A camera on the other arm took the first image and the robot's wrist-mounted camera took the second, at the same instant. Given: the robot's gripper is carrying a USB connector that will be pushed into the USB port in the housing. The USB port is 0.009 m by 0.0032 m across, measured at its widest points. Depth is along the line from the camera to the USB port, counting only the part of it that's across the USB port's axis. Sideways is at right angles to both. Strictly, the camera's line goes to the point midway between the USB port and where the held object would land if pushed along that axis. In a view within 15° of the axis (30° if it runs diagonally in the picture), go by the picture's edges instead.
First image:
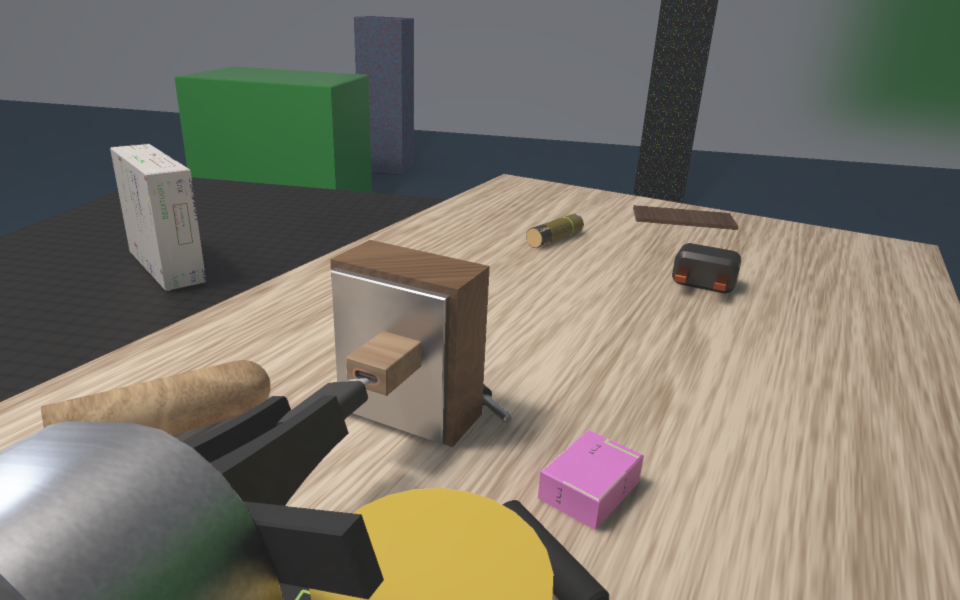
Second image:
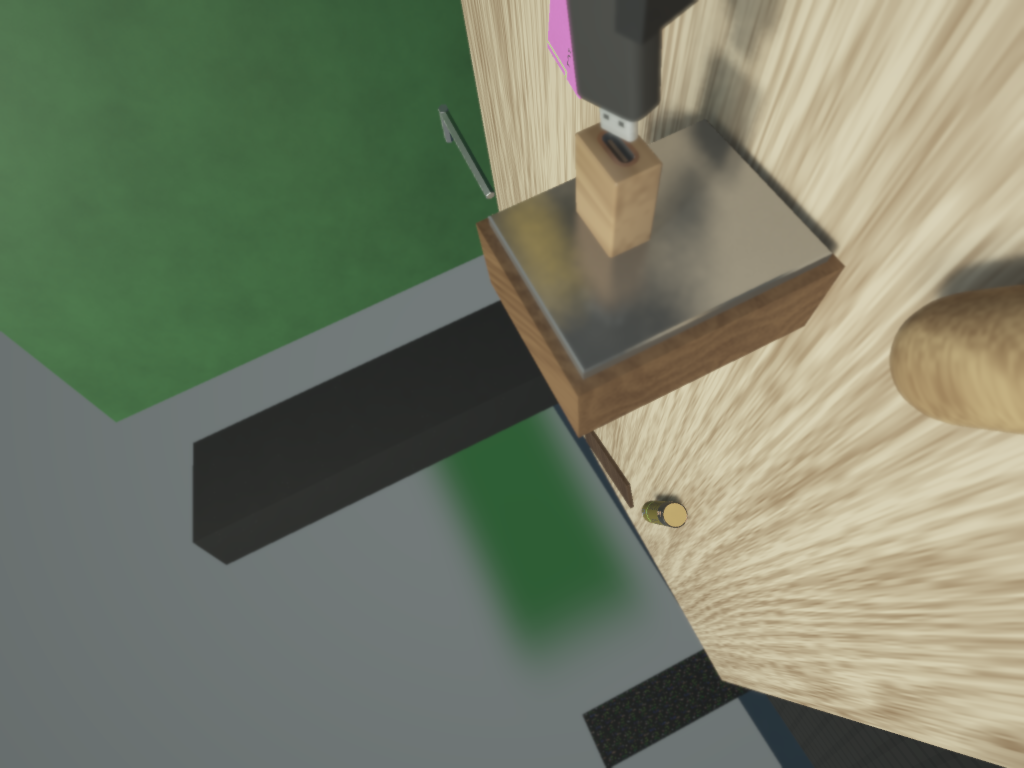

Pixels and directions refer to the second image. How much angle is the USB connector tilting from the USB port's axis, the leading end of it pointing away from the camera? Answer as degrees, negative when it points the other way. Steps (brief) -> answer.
Leading end at (619, 131)
20 mm back along its center line: (614, 24)
If it were straight, that would be at (626, 25)
The difference has a component of 1.9 px farther from the camera
At about 4.2 px/mm, that's 1.9 / 4.2 = 0.5 mm
Its back end leans asin(0.5 / 20) = 1° that way, so its leading end points closer to the camera
Answer: -1

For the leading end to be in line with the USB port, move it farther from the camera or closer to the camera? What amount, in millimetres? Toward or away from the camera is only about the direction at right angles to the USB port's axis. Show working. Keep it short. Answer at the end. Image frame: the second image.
The second image: leading end at (619, 131), USB port at (617, 147)
The first image: leading end at (359, 382), USB port at (366, 376)
Let g be the gap along the axis, d the offset away from the second image's camera, and s the offset to the right in the second image
s ≈ 0.0 mm
In the second image it looks 2.7 mm out along the axis: 0.73 g + 0.68 d = 2.7
In the first image it looks 0.0 mm across the axis (down is positive): 0.98 d + 0.2 s = 0.0
Solving: g = 3.7 mm, d = 0.0 mm
Answer: 0.0 mm

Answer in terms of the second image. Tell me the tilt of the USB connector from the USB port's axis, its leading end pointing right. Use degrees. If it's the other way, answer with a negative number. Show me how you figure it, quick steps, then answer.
Leading end at (619, 131)
20 mm back along its center line: (614, 24)
If it were straight, that would be at (626, 25)
The difference has a component of 12.5 px left
At about 6.53 px/mm, that's 12.5 / 6.53 = 1.9 mm
Its back end leans asin(1.9 / 20) = 5° that way, so its leading end points right
Answer: 5

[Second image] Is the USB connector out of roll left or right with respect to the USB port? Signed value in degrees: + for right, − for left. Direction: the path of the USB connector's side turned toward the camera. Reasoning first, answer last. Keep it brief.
Across its leading end, its midline runs from (602, 123) to (636, 140)
Matched to the USB port, that would run from (608, 119) to (630, 143)
So it's rolled about 18° right
Answer: 18
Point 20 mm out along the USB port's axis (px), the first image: (327, 406)
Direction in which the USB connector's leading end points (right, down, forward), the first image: [0.37, -0.31, 0.88]
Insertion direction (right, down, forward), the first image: [0.44, -0.36, 0.83]
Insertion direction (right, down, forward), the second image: [0.12, 0.42, 0.90]
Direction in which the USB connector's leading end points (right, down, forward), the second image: [0.21, 0.44, 0.87]
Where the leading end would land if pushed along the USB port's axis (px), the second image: (618, 147)
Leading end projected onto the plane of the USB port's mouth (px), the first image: (366, 376)

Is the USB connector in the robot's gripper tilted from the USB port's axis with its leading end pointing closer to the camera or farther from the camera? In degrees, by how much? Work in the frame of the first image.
Farther, 6 deg

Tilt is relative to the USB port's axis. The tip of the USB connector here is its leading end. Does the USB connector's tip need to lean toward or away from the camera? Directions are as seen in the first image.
It needs to lean toward the camera.
